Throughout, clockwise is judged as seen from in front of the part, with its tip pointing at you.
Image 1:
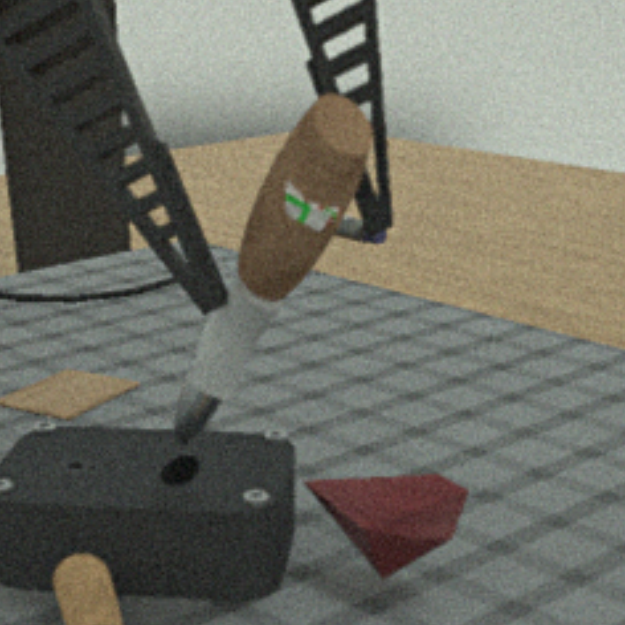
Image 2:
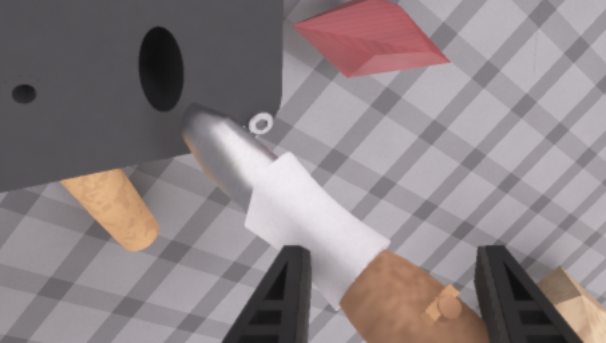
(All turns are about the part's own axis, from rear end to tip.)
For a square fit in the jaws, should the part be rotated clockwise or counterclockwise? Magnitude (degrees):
20° clockwise

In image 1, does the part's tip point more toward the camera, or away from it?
away

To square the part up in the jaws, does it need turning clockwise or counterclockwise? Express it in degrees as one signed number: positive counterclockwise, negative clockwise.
-20
